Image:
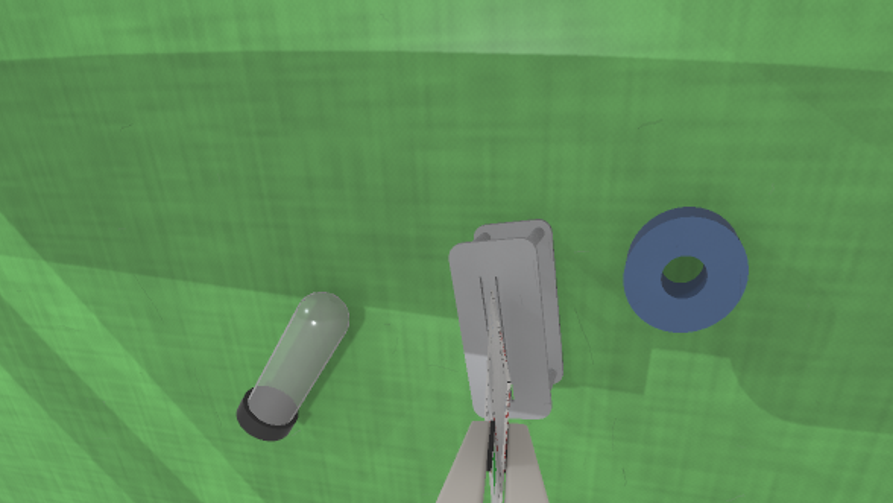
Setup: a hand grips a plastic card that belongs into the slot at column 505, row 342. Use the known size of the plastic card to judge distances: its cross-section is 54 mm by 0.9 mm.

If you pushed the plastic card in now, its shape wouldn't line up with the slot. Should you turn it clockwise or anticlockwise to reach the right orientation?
Turn it anticlockwise.
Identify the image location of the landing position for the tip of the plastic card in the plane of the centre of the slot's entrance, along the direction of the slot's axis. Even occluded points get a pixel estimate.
(491, 350)
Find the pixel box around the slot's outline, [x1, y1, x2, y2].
[495, 278, 514, 399]
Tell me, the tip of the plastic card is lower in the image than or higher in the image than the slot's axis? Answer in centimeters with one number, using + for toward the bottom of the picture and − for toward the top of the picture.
0.4
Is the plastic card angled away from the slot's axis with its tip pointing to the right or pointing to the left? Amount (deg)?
Left, 17°
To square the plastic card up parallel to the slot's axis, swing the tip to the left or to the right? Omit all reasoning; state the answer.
Right
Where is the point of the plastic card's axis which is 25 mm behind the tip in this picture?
(491, 380)
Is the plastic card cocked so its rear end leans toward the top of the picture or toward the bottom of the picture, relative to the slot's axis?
Up
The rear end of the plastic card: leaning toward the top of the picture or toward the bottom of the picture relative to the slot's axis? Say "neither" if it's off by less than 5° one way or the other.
neither
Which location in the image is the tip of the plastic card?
(488, 355)
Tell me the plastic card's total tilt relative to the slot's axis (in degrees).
18°
